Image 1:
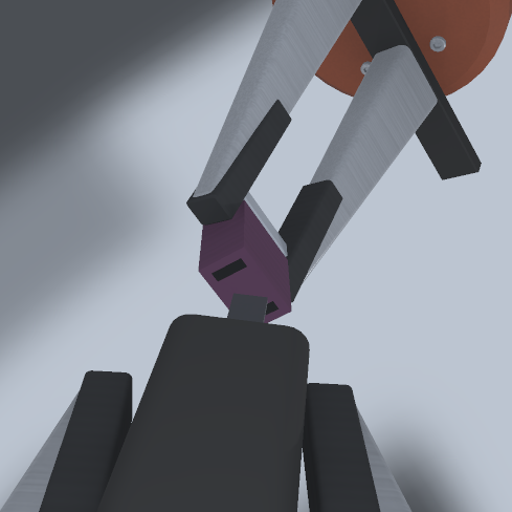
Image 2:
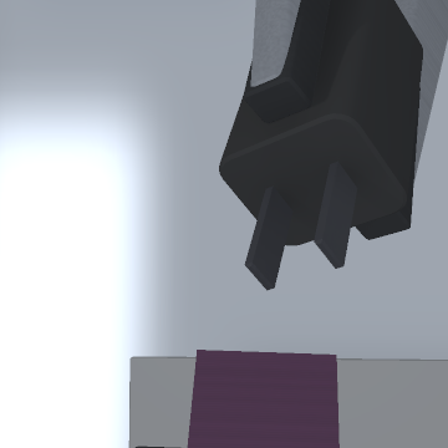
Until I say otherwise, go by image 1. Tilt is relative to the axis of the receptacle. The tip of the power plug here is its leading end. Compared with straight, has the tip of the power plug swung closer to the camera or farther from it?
farther

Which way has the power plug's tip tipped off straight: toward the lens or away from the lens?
Away from the lens, by 6.5°.

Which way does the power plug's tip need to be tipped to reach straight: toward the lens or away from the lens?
Toward the lens, by 6.5°.

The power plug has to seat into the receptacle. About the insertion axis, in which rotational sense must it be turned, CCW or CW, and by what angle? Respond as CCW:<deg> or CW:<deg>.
CCW:35.3

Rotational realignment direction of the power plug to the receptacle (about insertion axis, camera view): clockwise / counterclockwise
counterclockwise

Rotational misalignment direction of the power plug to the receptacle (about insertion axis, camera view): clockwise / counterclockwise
clockwise

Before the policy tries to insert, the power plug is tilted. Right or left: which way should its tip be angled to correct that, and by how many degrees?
Left, 6.6 degrees

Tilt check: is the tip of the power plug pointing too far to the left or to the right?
right

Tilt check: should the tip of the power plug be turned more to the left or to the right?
left

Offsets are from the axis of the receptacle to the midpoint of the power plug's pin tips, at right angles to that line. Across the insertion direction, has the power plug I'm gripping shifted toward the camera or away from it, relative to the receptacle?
It has shifted toward the camera.
